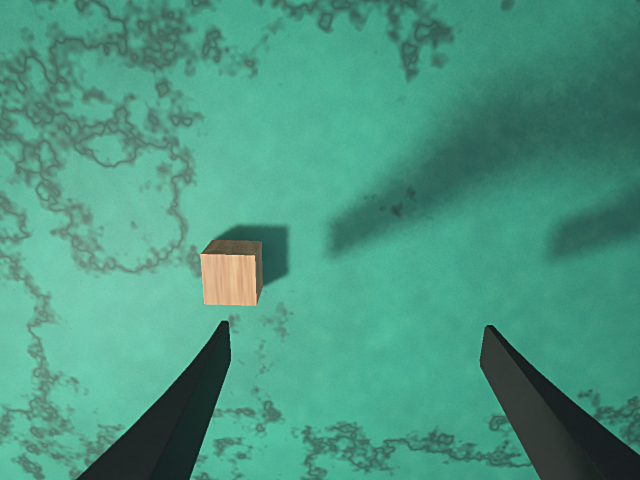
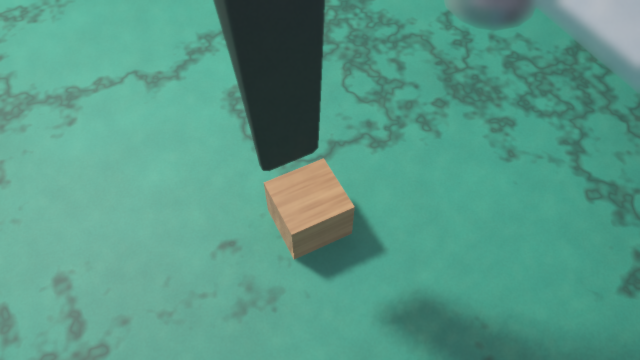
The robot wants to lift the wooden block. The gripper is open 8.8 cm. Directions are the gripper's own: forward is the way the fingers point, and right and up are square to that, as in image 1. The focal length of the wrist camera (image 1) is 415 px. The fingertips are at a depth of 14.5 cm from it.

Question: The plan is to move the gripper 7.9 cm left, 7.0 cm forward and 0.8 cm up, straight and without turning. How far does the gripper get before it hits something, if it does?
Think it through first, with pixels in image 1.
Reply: Path of the gripper's tip: [355, 341] to [191, 249]
Height above the table: 5.0 cm to -2.0 cm
After 7.6 cm, a finger hits the table at [133, 280].
Answer: About 7.6 cm
